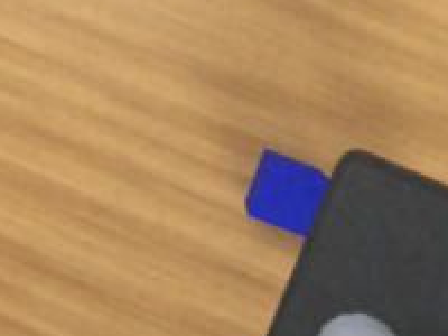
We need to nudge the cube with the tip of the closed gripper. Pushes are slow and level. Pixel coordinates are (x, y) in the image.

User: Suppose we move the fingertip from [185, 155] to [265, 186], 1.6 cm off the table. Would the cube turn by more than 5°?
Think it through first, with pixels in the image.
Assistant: In the image, it goes mostly right.
The center of mass is at [284, 190].
The push's line passes through the center of mass.
Pushing right, through the center of mass, slides it with almost no turn.
Answer: No
